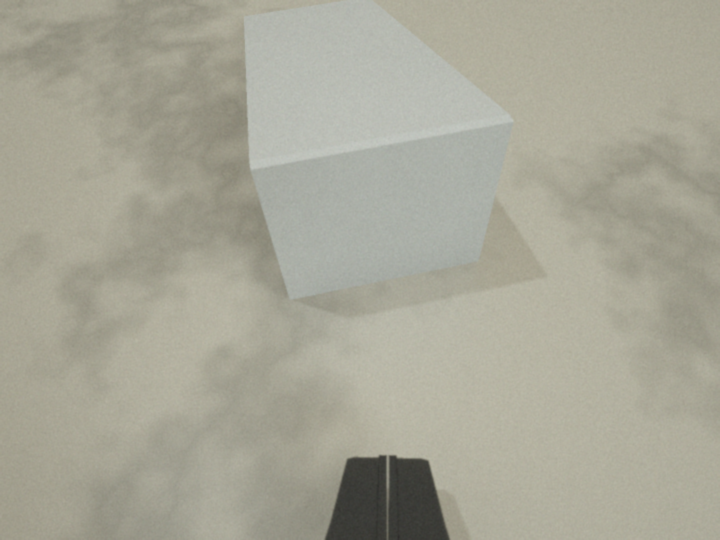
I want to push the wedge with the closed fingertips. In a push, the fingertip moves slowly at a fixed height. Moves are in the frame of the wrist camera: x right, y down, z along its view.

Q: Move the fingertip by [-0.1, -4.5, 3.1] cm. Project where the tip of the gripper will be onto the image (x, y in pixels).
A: [374, 217]

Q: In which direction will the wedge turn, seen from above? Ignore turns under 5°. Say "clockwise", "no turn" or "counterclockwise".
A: no turn

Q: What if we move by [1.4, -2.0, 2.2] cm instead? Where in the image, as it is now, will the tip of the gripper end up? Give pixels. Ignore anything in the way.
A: [451, 332]
